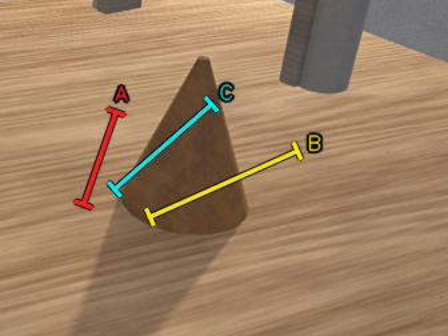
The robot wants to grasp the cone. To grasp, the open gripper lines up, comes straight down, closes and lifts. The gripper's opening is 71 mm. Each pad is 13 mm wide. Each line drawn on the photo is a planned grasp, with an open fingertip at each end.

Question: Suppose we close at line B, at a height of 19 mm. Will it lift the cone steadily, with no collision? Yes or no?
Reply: No
